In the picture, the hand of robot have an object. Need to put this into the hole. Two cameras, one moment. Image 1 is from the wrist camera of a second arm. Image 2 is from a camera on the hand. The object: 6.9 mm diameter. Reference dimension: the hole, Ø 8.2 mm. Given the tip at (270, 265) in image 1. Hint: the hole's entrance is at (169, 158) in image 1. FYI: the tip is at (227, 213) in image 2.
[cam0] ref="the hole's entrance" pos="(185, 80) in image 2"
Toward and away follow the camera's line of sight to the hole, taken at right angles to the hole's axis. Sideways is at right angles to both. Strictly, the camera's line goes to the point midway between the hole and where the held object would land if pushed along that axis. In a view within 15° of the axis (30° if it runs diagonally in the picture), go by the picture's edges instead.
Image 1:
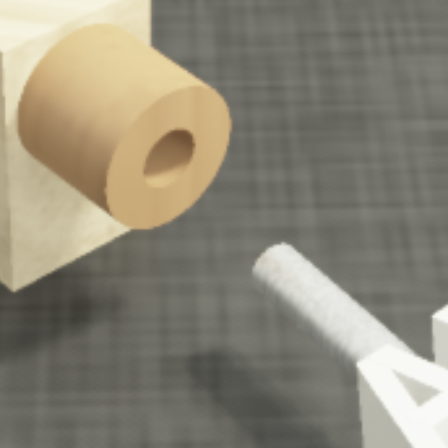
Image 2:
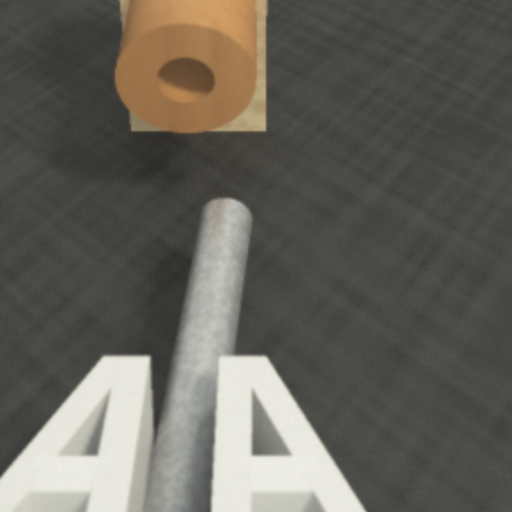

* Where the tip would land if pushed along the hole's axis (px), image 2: (229, 146)
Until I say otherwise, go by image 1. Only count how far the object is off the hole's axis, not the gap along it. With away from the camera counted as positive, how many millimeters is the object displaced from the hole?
13.5 mm
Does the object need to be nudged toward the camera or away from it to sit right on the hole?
Toward it
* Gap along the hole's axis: 12.4 mm
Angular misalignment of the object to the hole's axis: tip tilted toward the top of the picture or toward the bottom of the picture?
Up
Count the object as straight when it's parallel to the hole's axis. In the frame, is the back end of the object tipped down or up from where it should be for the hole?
down
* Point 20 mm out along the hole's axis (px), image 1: (279, 237)
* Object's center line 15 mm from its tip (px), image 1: (344, 329)
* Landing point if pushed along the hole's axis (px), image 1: (205, 217)
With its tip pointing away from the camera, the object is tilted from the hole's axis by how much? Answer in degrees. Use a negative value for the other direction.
5
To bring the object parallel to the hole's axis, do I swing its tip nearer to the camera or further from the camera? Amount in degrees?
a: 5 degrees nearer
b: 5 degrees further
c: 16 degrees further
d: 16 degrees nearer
a
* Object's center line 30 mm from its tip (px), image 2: (190, 433)
